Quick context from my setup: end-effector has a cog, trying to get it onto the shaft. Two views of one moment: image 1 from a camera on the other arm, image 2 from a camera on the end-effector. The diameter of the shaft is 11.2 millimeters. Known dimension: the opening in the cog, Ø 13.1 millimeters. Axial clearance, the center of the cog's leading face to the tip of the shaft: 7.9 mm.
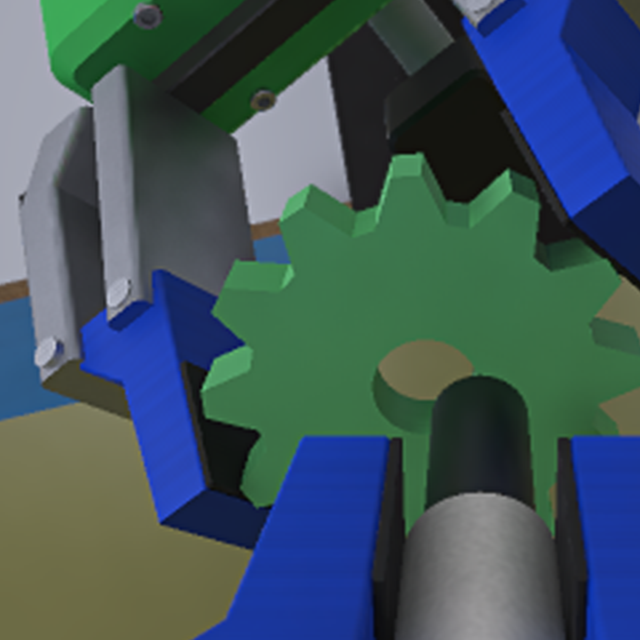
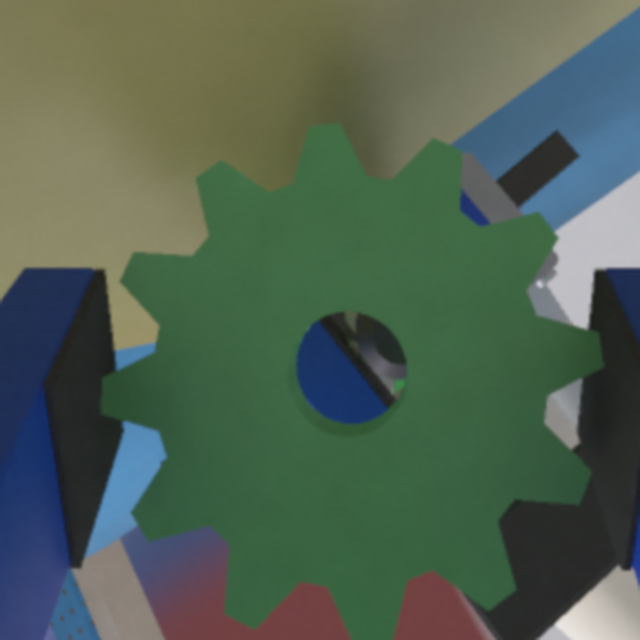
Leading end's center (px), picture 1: (425,388)
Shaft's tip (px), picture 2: (400,335)

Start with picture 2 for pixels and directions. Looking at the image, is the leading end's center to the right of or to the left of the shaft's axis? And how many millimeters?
Left, 6.3 mm

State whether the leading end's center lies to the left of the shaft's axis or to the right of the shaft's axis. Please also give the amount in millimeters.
Left, 6.3 mm
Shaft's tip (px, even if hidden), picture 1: (479,408)

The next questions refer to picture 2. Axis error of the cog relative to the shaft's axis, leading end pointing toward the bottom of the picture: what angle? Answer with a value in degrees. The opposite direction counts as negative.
0

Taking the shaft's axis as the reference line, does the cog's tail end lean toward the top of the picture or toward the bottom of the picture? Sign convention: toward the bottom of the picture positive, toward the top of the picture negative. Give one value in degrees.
0

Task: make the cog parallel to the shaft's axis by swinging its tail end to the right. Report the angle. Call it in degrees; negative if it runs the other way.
3

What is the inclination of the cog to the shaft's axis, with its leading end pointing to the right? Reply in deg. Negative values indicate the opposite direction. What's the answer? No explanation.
3
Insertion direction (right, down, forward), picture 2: [0.01, 0.19, 0.98]
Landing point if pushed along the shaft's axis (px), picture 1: (422,422)
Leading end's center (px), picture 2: (351,365)
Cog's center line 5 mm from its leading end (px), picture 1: (425,369)

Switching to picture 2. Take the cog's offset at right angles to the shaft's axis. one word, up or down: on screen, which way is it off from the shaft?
down

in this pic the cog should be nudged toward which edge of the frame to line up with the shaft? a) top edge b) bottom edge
a
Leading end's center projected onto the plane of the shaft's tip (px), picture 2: (351,359)
